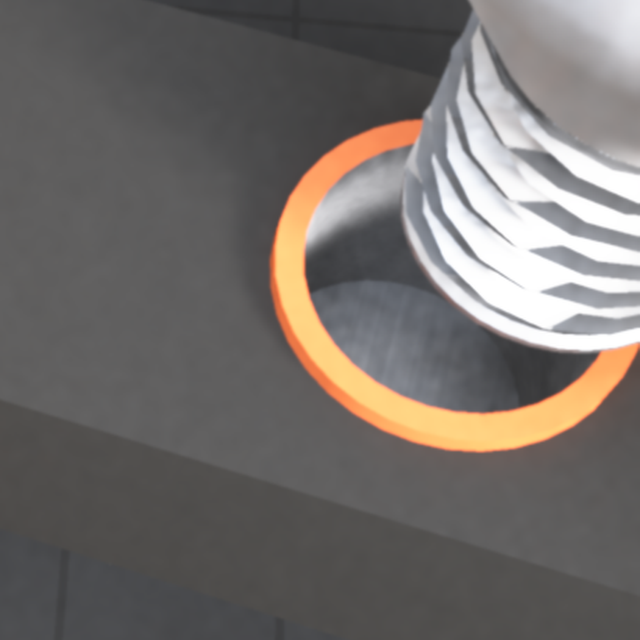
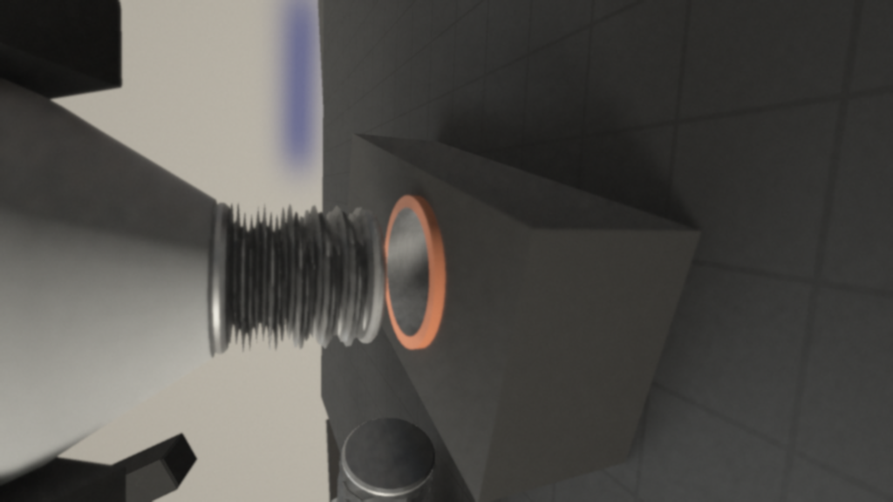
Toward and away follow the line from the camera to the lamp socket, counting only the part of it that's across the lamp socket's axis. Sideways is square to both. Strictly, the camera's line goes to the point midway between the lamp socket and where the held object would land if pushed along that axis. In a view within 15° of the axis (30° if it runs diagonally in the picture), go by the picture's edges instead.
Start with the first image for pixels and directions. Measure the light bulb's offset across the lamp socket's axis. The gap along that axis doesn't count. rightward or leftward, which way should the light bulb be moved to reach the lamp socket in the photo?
leftward
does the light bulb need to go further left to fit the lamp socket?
yes
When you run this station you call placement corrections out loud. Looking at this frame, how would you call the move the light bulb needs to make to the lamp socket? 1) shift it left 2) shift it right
1
